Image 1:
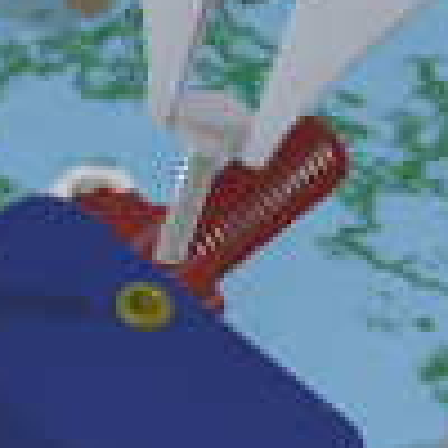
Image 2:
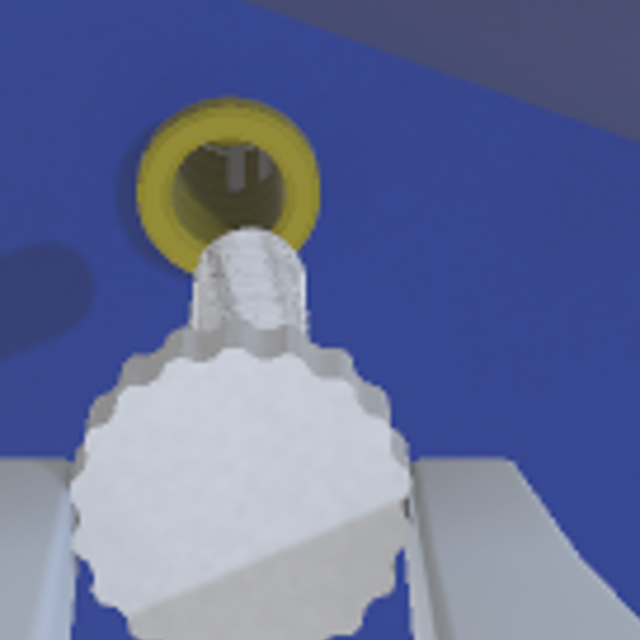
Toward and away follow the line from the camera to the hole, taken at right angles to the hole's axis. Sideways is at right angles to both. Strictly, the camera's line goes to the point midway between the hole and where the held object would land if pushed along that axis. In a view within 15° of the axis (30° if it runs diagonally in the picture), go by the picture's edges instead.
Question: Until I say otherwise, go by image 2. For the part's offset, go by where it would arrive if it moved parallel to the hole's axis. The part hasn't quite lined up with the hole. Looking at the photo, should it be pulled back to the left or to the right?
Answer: It should be pulled back to the left.
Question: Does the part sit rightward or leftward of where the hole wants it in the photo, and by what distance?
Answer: Rightward, 1 mm
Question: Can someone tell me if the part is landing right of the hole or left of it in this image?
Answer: It's landing right of it.
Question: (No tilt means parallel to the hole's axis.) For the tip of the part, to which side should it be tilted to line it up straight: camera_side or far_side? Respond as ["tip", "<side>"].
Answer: ["tip", "camera_side"]
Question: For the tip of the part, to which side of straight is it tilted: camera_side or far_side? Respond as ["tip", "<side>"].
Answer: ["tip", "far_side"]
